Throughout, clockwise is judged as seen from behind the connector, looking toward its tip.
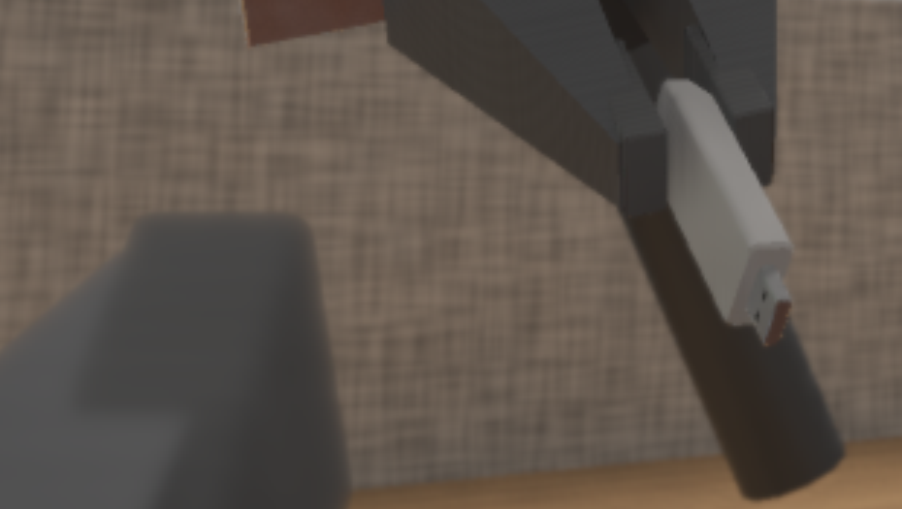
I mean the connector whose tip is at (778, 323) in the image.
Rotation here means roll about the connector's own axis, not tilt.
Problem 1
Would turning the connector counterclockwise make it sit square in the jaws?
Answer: no
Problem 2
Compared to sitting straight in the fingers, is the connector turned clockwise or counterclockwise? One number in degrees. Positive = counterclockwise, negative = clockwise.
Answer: +15.5
